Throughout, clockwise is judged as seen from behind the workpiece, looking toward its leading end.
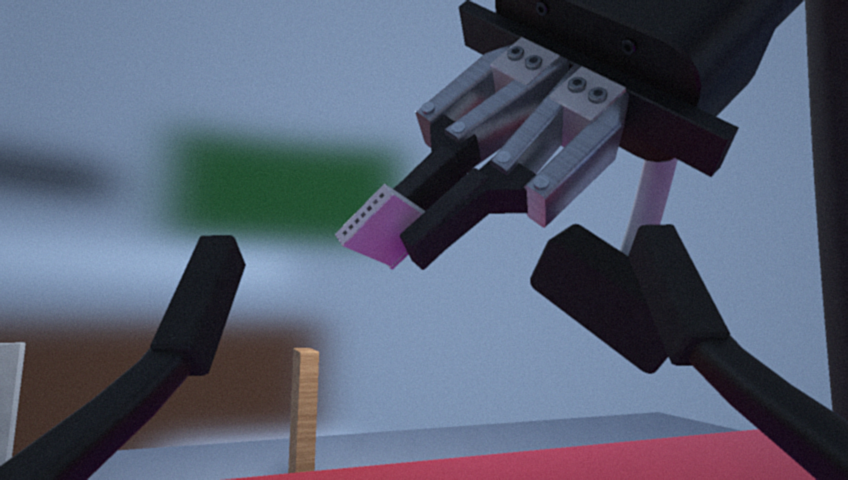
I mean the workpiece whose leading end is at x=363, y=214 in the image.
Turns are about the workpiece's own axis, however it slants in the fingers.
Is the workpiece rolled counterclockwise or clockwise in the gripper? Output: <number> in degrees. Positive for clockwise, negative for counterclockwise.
-9
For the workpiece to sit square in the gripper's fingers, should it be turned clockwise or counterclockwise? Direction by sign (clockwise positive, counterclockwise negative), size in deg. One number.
9
